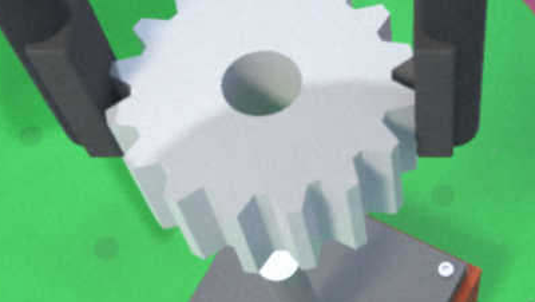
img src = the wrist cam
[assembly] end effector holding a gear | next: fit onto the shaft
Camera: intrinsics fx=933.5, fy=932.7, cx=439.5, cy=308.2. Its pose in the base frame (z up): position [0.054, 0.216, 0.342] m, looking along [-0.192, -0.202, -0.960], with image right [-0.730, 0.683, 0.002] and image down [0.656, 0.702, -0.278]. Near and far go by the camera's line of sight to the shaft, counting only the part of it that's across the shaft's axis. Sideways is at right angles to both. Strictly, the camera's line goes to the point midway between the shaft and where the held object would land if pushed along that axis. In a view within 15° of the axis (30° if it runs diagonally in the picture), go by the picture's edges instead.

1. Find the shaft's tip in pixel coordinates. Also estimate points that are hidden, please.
(277, 259)

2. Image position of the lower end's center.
(279, 149)

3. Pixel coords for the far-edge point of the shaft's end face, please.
(269, 240)

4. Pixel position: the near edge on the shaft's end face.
(285, 278)

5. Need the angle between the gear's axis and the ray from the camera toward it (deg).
35 deg

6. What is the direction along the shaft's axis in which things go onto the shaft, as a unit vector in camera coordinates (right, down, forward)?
[0.00, 0.28, 0.96]

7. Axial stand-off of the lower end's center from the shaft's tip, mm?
61.7 mm

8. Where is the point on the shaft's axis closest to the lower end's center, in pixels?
(223, 153)

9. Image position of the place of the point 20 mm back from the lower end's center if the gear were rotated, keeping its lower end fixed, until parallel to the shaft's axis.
(261, 97)

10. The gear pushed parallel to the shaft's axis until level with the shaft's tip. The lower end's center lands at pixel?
(319, 256)

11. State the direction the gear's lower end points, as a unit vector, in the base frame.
[0.10, 0.11, -0.99]

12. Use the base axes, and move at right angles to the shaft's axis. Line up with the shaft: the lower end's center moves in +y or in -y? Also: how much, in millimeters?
-y, 6.7 mm

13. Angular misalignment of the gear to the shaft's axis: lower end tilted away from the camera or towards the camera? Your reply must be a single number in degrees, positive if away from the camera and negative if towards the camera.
-8

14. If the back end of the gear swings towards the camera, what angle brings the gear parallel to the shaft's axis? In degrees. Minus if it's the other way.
8

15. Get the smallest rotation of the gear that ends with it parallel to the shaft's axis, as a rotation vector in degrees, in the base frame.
[-6, 6, 0]

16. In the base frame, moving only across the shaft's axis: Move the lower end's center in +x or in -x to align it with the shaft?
+x

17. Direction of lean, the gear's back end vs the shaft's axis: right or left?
right

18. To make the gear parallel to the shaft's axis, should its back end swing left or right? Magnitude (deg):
left, 3 deg

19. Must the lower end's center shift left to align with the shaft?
yes

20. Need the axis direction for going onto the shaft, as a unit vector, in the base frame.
[0.00, 0.00, -1.00]
